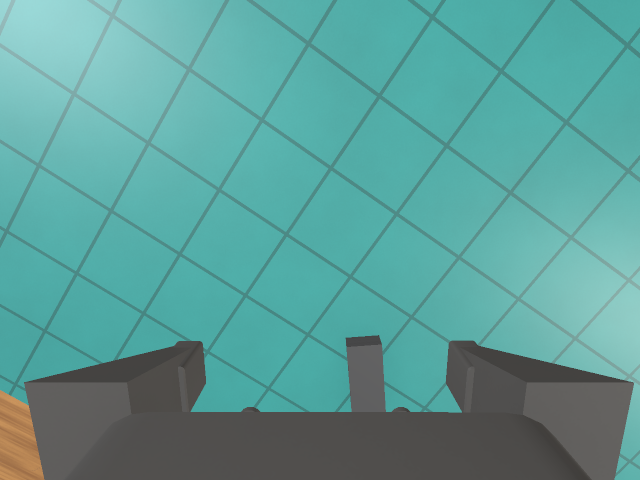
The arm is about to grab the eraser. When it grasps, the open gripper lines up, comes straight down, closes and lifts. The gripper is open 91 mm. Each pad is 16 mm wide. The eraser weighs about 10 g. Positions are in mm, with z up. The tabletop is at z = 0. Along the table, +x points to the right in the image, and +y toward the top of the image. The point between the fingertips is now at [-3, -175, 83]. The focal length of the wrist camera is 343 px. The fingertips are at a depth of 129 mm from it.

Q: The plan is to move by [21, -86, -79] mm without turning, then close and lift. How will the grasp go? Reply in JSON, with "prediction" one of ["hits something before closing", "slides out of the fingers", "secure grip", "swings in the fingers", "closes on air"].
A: {"prediction": "secure grip"}

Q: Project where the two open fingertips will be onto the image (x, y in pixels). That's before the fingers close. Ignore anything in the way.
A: [287, 413] and [426, 413]

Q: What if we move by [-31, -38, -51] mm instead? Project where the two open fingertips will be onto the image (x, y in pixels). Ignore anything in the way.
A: [184, 372] and [351, 372]

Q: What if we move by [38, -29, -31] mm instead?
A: [309, 382] and [499, 383]

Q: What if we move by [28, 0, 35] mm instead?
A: [261, 434] and [593, 435]

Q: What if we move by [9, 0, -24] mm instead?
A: [242, 332] and [447, 332]

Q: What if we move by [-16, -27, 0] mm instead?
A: [168, 424] and [399, 424]

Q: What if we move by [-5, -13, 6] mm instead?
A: [188, 403] and [435, 403]

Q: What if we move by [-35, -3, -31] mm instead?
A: [153, 331] and [347, 330]
